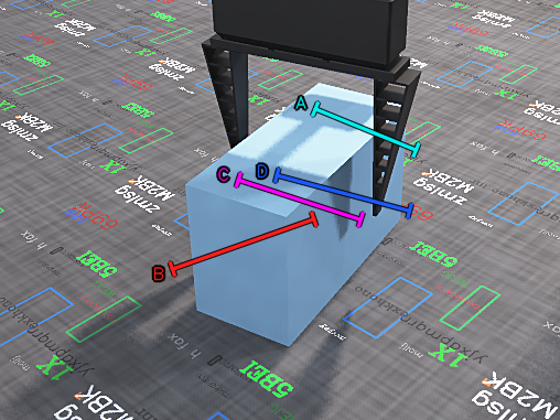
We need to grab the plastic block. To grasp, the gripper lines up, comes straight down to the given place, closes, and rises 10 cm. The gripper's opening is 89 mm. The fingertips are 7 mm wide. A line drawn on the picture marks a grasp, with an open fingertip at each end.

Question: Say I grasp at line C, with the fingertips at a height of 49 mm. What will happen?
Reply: It's held firmly, and lifts cleanly.
